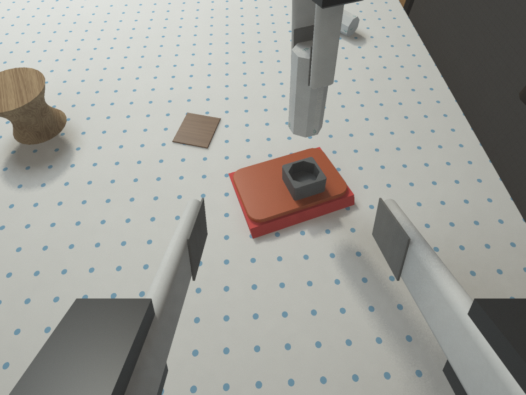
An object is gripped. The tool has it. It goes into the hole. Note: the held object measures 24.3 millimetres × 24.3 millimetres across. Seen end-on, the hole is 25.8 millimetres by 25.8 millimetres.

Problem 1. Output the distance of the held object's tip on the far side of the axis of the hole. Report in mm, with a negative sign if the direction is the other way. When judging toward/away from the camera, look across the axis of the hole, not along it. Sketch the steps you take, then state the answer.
Tip at [305, 126], hole at [303, 171]
Gap along the axis ≈ 47.3 mm
Pushed straight in, it lands at [302, 169]
Its miss has a component of 2.5 px to the far side
Scale that way ≈ 0.81 px/mm
Offset = 2.5 / 0.81 = 3.1 mm
=> 3.1
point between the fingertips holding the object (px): [311, 73]
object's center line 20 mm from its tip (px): [307, 104]
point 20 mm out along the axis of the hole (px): [305, 155]
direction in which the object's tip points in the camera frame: [0.02, 0.64, 0.77]
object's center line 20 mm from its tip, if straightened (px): [306, 104]
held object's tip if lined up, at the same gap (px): [307, 129]
